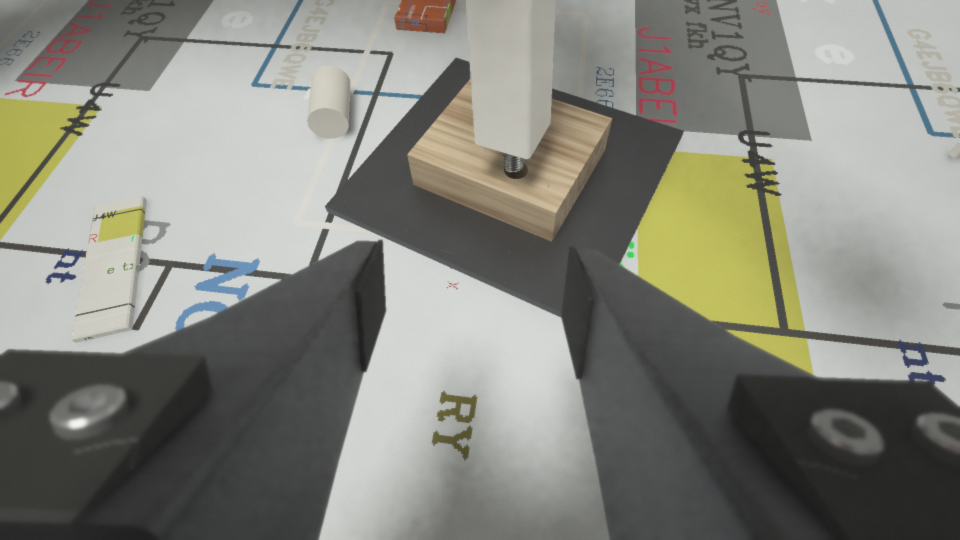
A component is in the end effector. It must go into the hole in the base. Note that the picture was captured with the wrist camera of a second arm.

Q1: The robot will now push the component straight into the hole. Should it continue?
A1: Not yet. Move the component 1.0 mm to the right and 0.8 mm away from the viewer. Then slide it straight in.

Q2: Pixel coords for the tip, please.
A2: (513,165)

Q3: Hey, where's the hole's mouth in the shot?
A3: (515,170)

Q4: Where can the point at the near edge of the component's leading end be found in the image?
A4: (513,172)

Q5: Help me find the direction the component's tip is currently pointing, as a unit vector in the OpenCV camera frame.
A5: [0.06, 0.56, 0.83]

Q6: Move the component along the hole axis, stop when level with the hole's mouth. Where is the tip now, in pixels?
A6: (513,171)
